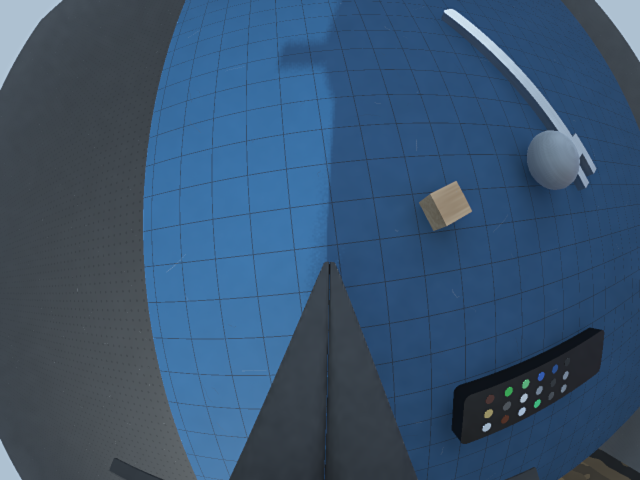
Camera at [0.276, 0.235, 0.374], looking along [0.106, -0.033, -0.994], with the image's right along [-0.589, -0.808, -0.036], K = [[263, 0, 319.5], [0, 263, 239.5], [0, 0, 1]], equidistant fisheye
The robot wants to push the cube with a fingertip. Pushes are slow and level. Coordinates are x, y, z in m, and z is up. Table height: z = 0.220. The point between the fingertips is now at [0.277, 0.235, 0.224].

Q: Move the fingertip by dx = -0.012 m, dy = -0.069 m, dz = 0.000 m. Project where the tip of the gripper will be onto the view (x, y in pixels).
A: [432, 213]

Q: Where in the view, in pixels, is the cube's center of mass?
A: [444, 206]

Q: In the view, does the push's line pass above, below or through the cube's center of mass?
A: Through it

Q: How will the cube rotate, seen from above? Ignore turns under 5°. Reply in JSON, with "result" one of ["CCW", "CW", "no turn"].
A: {"result": "no turn"}
